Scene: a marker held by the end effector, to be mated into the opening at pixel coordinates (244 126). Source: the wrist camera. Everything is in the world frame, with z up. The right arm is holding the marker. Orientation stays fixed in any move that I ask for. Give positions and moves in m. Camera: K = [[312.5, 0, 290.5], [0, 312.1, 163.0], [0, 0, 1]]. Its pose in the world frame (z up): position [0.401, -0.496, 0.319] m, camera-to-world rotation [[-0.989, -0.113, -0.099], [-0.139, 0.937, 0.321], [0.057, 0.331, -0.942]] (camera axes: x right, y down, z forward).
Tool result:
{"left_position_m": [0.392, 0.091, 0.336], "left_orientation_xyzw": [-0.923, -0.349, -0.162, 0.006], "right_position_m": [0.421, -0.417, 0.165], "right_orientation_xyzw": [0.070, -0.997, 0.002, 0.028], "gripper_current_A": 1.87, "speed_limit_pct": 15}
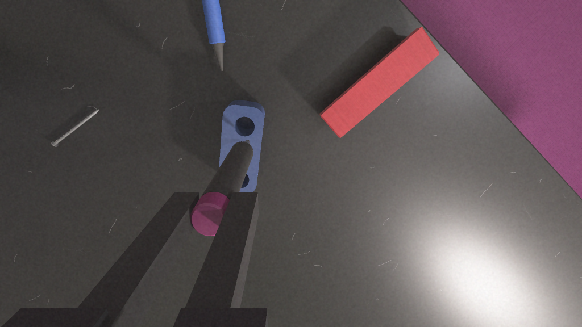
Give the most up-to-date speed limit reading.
15%
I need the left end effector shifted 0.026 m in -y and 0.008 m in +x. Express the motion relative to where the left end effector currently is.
[0.008, -0.026, 0.000]
